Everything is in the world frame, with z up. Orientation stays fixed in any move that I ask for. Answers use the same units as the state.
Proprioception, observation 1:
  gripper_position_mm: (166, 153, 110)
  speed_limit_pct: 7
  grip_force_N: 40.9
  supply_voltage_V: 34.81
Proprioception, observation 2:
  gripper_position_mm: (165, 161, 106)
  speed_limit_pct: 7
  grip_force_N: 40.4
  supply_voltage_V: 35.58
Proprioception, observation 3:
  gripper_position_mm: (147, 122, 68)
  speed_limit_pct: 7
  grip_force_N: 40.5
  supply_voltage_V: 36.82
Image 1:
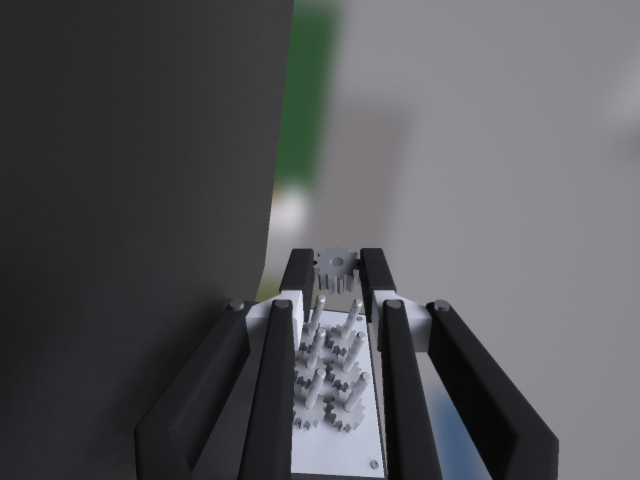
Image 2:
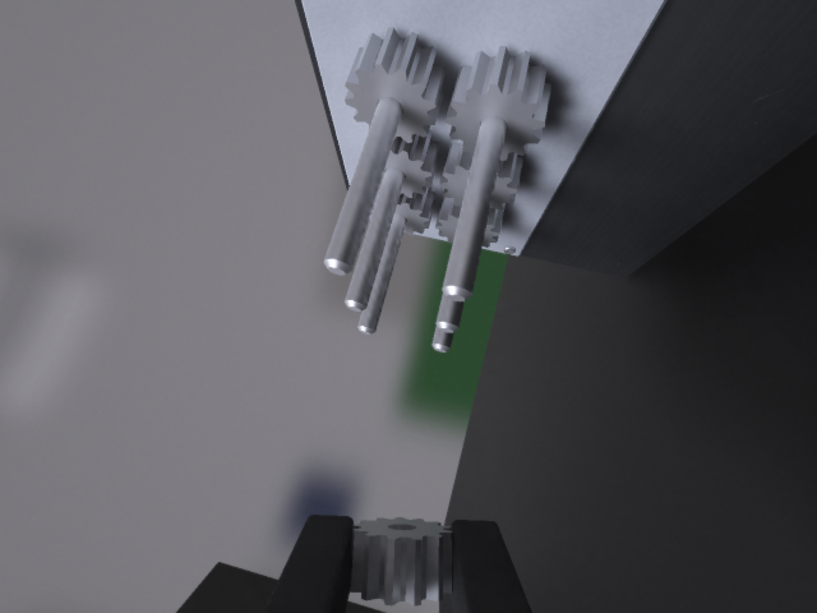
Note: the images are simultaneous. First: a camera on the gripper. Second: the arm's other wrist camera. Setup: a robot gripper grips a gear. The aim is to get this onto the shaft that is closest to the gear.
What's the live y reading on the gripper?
122
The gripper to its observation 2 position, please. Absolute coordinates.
(165, 161, 106)
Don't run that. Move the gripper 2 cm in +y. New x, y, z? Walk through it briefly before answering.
Now at (147, 122, 68)
Move by (0, 20, 0)
x: 147 + 0 = 147
y: 122 + 20 = 142
z: 68 + 0 = 68
Final answer: (147, 142, 68)
